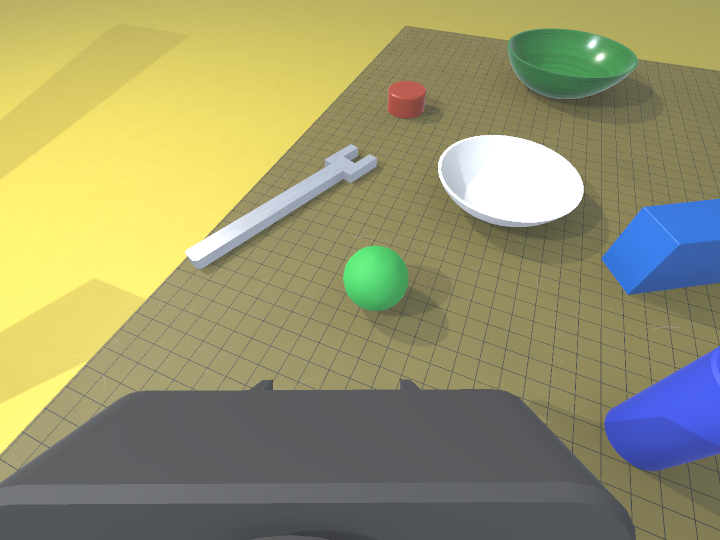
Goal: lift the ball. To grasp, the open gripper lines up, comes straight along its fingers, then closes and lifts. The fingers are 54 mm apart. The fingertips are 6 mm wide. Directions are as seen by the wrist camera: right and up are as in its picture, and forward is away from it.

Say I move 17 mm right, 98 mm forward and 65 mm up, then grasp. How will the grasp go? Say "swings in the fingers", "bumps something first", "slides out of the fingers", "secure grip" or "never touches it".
slides out of the fingers

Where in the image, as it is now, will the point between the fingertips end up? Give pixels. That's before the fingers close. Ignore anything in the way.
(370, 247)
